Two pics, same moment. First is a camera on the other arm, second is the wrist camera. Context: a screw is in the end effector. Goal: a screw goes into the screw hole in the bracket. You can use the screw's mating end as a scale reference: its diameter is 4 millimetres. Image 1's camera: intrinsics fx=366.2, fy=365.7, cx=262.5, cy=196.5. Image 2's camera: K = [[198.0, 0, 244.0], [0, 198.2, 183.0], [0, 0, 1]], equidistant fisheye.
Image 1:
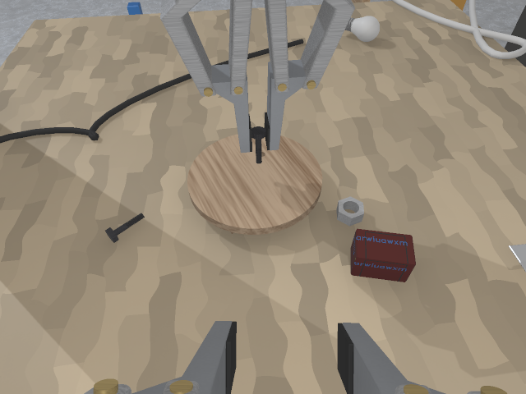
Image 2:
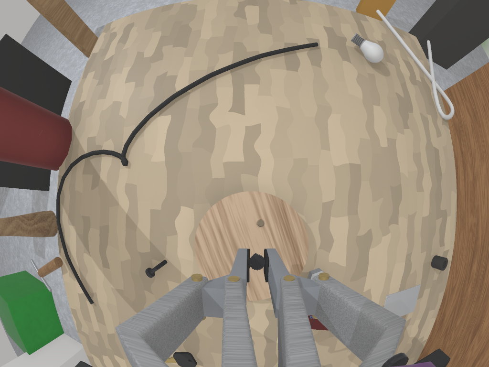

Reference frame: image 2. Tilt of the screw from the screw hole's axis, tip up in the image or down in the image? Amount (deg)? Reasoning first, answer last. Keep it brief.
Tip at (255, 255)
20 mm back along its center line: (256, 261)
If it were straight, that would be at (256, 264)
The difference has a component of 3.3 px up in the image
At about 1.51 px/mm, that's 3.3 / 1.51 = 2.2 mm
Its tail end leans asin(2.2 / 20) = 6° that way, so its tip points down in the image
Final answer: Down, 6°

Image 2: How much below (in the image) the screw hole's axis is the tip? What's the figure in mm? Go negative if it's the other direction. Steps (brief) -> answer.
Tip at (255, 255), screw hole at (260, 223)
Gap along the axis ≈ 12.4 mm
Pushed straight in, it lands at (255, 251)
Its miss has a component of 27.9 px down in the image
Scale that way ≈ 1.27 px/mm
Offset = 27.9 / 1.27 = 22.0 mm
Final answer: 22.0
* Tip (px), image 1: (259, 162)
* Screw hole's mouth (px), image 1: (261, 153)
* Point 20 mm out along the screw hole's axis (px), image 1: (260, 131)
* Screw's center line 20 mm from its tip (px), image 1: (258, 136)
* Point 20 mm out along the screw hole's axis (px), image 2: (262, 227)
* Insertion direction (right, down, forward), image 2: [0.03, 0.08, 1.00]
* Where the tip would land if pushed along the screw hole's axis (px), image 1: (259, 175)
